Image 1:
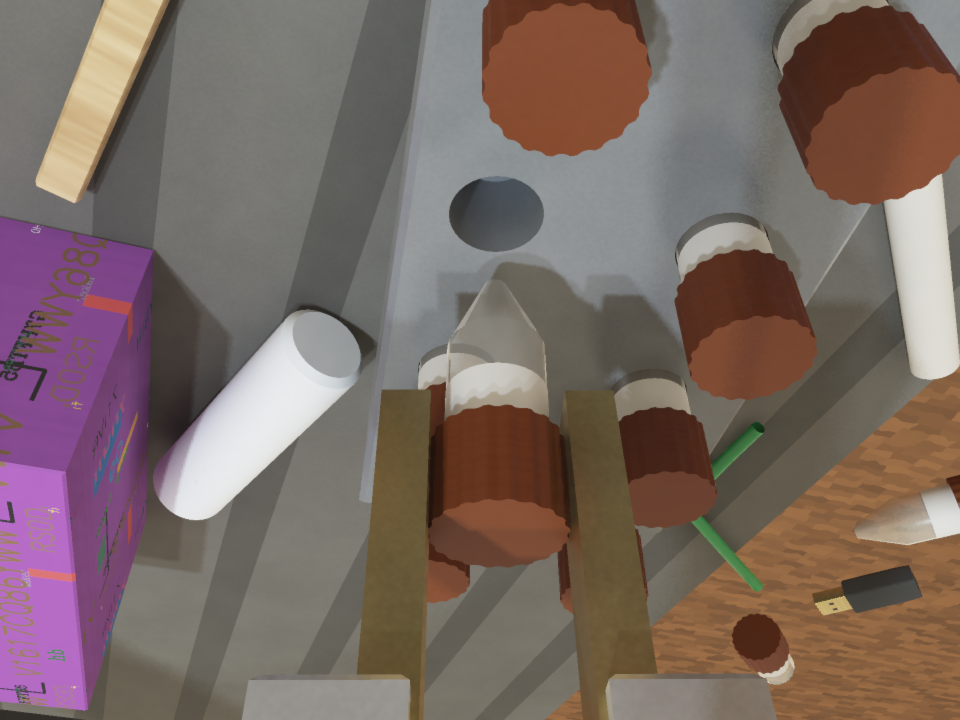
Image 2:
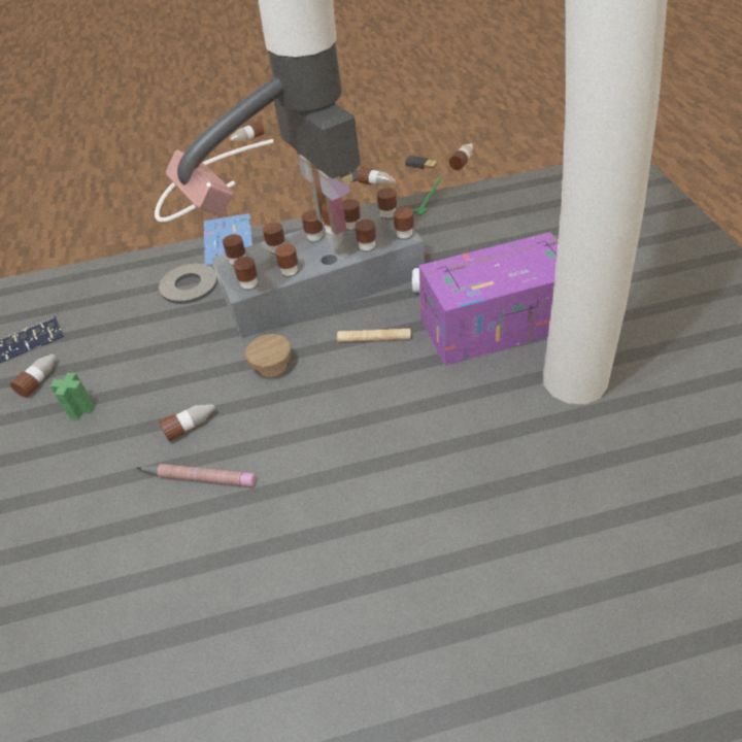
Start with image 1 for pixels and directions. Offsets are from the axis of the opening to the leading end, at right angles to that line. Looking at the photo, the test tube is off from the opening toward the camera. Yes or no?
No
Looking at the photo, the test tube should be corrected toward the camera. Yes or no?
Yes
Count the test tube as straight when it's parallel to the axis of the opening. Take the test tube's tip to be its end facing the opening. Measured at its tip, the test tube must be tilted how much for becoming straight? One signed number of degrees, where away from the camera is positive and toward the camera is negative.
+3°
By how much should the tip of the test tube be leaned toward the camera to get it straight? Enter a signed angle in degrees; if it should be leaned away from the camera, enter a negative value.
-3°
